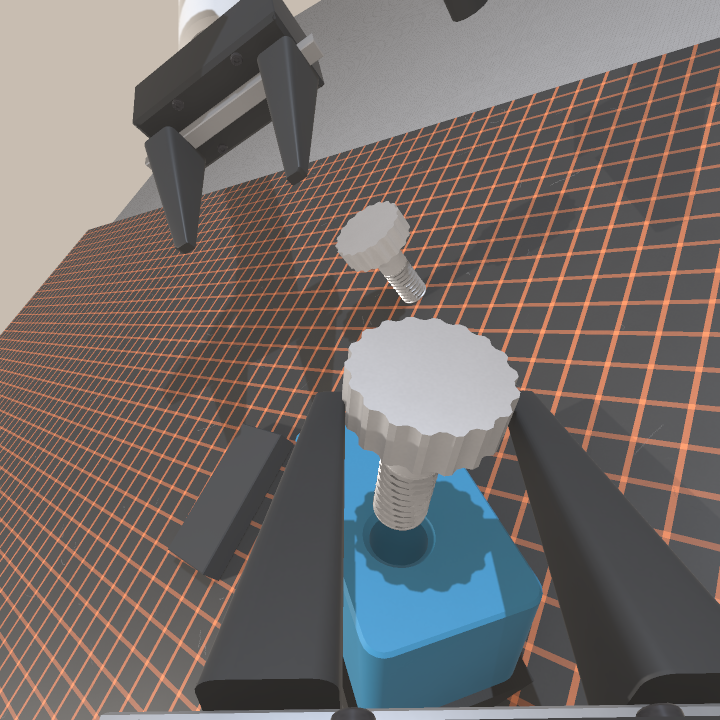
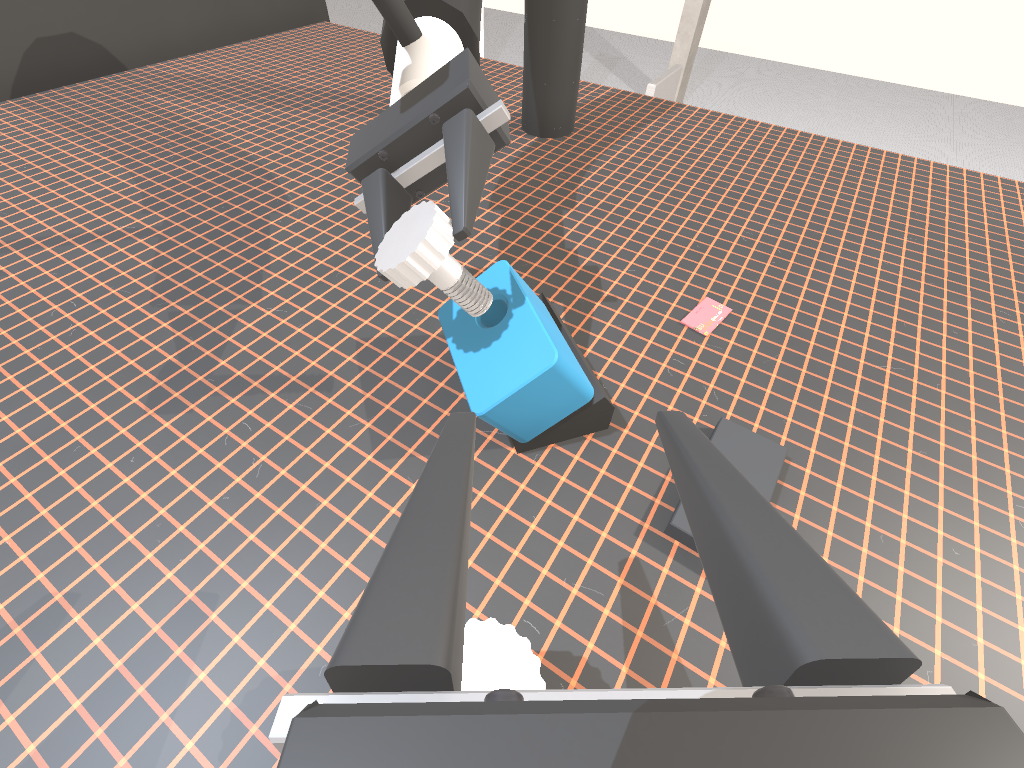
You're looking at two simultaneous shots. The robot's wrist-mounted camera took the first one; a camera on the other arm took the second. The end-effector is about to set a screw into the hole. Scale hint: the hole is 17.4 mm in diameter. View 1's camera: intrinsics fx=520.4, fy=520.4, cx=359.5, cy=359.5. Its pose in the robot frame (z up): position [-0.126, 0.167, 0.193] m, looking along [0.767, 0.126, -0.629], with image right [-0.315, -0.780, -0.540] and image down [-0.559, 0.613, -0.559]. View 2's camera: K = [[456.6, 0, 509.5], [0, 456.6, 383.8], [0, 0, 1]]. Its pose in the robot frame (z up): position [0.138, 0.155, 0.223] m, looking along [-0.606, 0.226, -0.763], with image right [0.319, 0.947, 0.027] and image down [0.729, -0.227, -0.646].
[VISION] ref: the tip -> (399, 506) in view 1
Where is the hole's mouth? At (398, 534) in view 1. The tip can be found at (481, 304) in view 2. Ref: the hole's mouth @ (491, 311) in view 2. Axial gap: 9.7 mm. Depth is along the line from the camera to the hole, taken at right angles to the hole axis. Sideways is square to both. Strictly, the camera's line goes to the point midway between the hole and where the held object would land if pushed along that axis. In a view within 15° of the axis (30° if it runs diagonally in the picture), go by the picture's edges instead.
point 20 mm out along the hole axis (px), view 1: (402, 489)
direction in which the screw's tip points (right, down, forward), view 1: [-0.08, 0.75, 0.66]
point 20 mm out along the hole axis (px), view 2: (469, 290)
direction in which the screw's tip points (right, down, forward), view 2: [0.59, 0.45, 0.67]
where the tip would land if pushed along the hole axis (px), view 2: (491, 314)
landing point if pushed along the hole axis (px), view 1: (397, 528)
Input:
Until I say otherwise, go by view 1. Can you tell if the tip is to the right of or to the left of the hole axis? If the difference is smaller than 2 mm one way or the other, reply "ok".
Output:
ok
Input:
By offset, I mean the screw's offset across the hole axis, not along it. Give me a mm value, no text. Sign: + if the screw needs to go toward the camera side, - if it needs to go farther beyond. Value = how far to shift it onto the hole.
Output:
2.3
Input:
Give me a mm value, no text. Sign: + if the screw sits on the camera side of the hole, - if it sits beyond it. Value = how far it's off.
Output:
-2.3
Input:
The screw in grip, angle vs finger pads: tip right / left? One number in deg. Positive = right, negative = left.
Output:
-5
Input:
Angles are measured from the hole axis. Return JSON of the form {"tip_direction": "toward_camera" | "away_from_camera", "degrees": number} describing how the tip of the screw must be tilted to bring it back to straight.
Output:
{"tip_direction": "toward_camera", "degrees": 5}
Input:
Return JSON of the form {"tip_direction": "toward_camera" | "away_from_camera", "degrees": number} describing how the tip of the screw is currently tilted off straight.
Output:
{"tip_direction": "away_from_camera", "degrees": 5}
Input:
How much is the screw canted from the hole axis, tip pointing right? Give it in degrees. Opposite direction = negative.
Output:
-5
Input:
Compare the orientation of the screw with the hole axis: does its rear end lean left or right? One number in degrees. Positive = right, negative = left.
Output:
5
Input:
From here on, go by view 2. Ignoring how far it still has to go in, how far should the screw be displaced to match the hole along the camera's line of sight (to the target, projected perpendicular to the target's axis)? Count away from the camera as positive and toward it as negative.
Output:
+2.1 mm
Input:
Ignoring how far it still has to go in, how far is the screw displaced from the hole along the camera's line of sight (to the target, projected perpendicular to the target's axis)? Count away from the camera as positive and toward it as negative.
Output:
-2.1 mm
